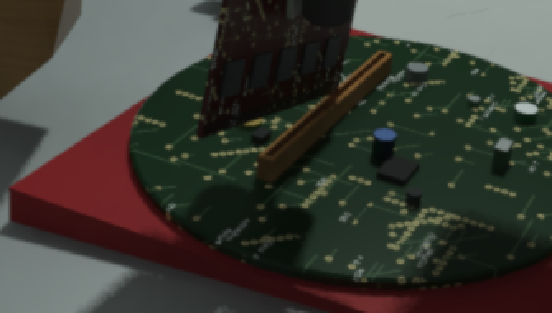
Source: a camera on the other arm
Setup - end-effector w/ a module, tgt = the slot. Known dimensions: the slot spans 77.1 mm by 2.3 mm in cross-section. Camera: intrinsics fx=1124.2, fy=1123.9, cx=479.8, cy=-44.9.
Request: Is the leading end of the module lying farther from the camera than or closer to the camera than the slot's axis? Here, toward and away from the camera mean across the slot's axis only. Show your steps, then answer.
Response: Leading end at (274, 112), slot at (332, 99)
Gap along the axis ≈ 9.7 mm
Pushed straight in, it lands at (272, 143)
Its miss has a component of 48.0 px closer to the camera
Scale that way ≈ 1.7 px/mm
Offset = 48.0 / 1.7 = 28.2 mm
So: closer
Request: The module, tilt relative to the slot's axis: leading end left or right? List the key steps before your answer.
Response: Leading end at (274, 112)
20 mm back along its center line: (289, 42)
If it were straight, that would be at (279, 46)
The difference has a component of 8.6 px right
At about 3.75 px/mm, that's 8.6 / 3.75 = 2.3 mm
Its rear end leans asin(2.3 / 20) = 7° that way, so its leading end points left
So: left
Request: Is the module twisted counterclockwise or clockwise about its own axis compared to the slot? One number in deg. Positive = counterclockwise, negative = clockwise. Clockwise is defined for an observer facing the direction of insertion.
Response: -1
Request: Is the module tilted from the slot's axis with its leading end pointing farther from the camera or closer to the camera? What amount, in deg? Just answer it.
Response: closer, 13 degrees
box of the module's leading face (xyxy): [199, 91, 335, 138]
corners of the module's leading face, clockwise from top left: (199, 136), (330, 91), (335, 93), (204, 138)
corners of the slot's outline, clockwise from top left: (266, 152), (379, 53), (386, 55), (273, 154)
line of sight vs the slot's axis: 62 degrees
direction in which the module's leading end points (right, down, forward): [-0.21, 0.97, 0.10]
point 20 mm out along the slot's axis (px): (337, 39)
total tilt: 15 degrees
